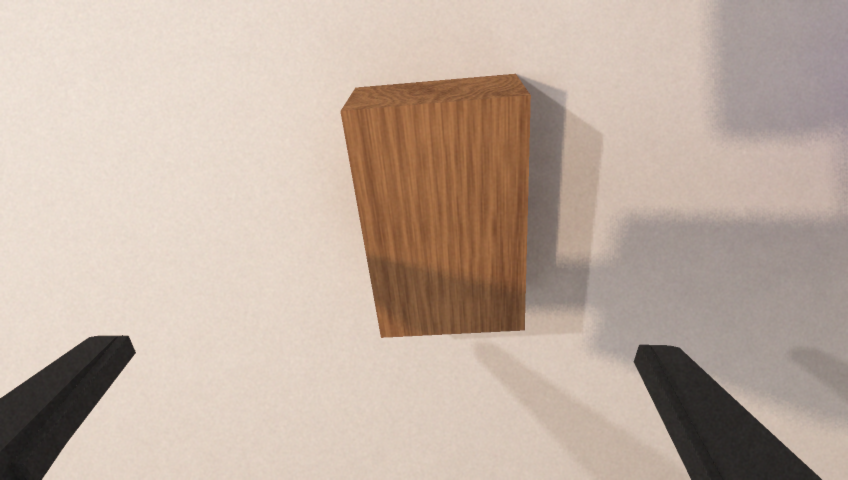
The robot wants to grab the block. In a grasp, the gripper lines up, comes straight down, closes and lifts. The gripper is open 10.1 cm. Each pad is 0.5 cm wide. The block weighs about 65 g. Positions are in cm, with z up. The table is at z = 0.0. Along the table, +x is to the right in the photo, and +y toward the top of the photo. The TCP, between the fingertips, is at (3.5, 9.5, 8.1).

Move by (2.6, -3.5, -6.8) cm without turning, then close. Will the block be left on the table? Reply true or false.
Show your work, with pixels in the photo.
Open fingertips: (336, 285) and (617, 290)
Their height above the table: 1.4 cm
Way in: clear.
The fingers overlap it by 1.3 cm from their tips.
Width at the pads: 5.1 cm
Once gripped, the pads press on it about 10° from head-on.
Weight: about 65 g
Center of mass: (443, 214), 3.0 cm horizontally from the middle of where it's gripped
The pads can hold that.
Answer: false

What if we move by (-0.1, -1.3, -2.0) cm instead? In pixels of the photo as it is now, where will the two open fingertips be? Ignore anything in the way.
(190, 326) and (592, 333)

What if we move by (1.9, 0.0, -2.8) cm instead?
(267, 266) and (670, 272)

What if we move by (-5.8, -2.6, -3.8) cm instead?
(40, 317) and (373, 323)
